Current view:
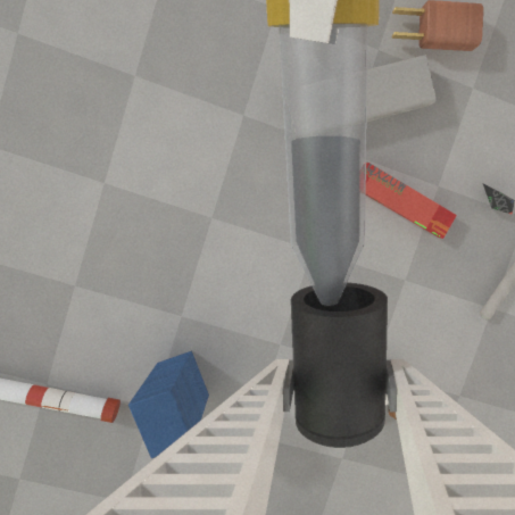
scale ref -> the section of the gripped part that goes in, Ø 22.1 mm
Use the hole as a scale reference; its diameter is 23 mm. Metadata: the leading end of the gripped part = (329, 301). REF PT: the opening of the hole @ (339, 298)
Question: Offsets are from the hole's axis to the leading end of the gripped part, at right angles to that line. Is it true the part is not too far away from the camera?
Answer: Yes

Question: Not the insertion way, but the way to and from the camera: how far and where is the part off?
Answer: 4 mm too close to the camera

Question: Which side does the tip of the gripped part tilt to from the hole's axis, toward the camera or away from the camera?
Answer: Away

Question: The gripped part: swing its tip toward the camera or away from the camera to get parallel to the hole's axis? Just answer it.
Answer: Toward

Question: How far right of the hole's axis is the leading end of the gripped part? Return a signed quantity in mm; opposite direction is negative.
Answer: -3

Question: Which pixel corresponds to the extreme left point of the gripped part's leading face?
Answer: (320, 301)

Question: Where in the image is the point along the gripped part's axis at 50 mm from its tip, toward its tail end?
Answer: (325, 139)

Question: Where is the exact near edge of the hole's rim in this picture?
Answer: (339, 311)

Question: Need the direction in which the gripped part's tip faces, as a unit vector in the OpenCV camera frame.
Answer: [0.01, 0.92, 0.40]

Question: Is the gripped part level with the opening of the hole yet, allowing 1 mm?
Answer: Yes

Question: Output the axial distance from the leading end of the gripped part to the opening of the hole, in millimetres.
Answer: 0 mm

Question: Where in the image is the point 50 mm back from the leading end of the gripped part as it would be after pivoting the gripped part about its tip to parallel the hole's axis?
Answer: (326, 136)

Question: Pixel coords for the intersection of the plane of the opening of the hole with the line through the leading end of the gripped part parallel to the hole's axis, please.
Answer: (329, 302)

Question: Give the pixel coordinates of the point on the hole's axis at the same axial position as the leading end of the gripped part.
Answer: (339, 296)
